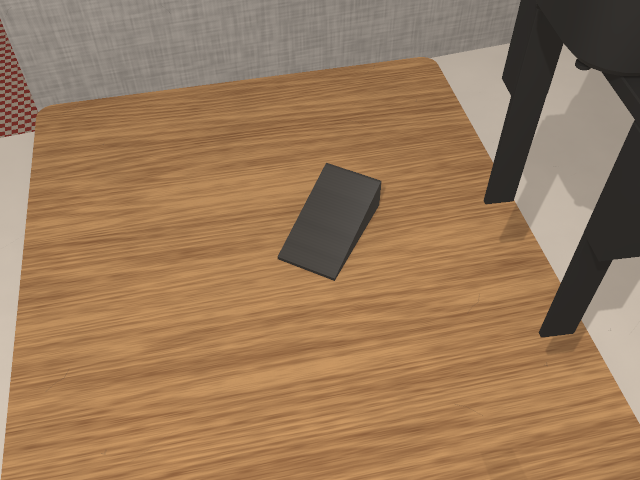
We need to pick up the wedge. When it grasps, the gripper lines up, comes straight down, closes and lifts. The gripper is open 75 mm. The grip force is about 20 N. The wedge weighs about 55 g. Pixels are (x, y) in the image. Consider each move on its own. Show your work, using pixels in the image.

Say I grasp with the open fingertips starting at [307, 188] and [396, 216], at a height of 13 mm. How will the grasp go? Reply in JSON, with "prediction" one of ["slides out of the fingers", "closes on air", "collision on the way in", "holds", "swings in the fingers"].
Way in: clear.
The fingers overlap it by 12 mm from their tips.
Width at the pads: 47 mm
Once gripped, the pads press on it head-on.
Weight: about 55 g
Center of mass: [336, 213], 13 mm horizontally from the middle of where it's gripped
The pads can hold that.
Answer: {"prediction": "holds"}

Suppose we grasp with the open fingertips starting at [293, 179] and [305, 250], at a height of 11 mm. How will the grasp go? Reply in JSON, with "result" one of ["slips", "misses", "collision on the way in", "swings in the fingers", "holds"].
Way in: clear.
The fingers overlap it by 6 mm from their tips.
They meet a corner or a slope.
That's too steep for friction to hold.
Answer: {"result": "slips"}

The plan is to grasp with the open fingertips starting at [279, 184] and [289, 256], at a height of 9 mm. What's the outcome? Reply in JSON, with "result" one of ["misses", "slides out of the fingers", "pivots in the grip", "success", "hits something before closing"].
Way in: clear.
The fingers overlap it by 2 mm from their tips.
They meet a corner or a slope.
That's too steep for friction to hold.
Answer: {"result": "slides out of the fingers"}

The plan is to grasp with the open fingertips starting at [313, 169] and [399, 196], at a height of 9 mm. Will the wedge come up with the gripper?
Way in: clear.
The fingers overlap it by 18 mm from their tips.
They meet a corner or a slope.
That's too steep for friction to hold.
Answer: No.

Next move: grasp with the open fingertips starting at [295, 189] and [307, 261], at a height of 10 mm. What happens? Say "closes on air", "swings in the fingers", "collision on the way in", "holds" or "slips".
Way in: clear.
The fingers overlap it by 8 mm from their tips.
They meet a corner or a slope.
That's too steep for friction to hold.
Answer: slips

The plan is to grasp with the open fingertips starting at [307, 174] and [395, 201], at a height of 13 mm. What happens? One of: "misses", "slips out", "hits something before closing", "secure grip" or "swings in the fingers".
Way in: clear.
The fingers overlap it by 14 mm from their tips.
Width at the pads: 46 mm
Once gripped, the pads press on it head-on.
Weight: about 55 g
Center of mass: [336, 213], 28 mm horizontally from the middle of where it's gripped
The pads can hold that.
Answer: secure grip
